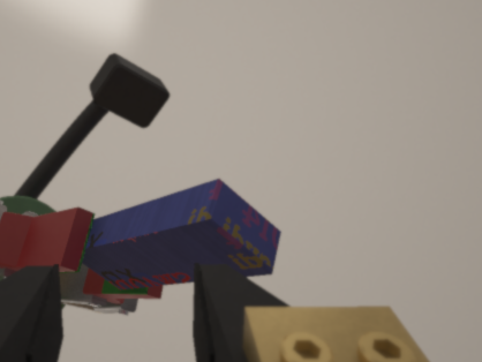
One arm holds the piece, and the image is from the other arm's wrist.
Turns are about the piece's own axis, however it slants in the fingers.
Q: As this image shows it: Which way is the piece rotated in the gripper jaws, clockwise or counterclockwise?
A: clockwise
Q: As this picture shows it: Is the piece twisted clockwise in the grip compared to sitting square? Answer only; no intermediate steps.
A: yes
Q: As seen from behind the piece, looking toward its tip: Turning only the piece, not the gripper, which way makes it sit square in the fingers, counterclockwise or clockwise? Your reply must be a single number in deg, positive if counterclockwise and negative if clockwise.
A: -14
